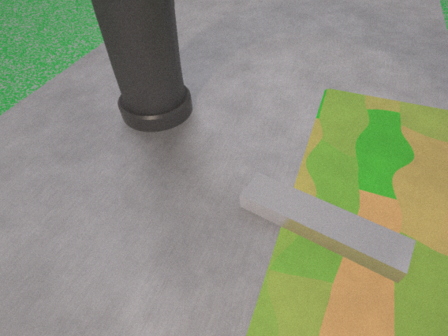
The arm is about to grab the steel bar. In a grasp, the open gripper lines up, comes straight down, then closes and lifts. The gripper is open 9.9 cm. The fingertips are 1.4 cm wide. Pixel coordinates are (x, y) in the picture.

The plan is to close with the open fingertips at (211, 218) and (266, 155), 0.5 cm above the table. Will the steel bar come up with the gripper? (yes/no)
no
